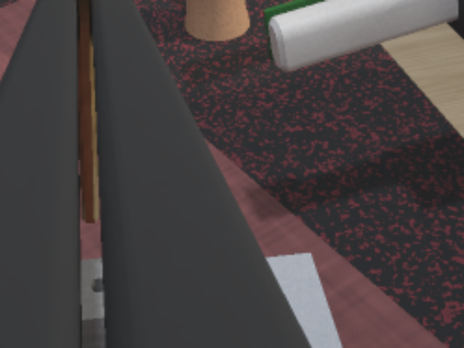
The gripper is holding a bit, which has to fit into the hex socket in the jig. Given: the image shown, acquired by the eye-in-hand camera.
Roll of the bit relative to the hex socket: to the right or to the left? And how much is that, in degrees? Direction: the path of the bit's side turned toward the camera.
Unclear from this view: probably between 16 degrees left and 17 degrees right. A closer look or another angle would help.
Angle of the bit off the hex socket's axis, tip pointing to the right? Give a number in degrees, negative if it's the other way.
-5
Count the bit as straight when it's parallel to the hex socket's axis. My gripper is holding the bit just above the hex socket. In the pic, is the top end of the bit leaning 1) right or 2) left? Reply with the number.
1
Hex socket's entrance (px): (99, 285)
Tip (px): (90, 218)
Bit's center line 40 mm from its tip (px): (85, 44)
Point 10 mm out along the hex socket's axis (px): (94, 246)
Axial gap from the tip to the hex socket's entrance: 17.2 mm
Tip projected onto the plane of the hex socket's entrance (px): (99, 286)
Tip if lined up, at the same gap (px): (90, 216)
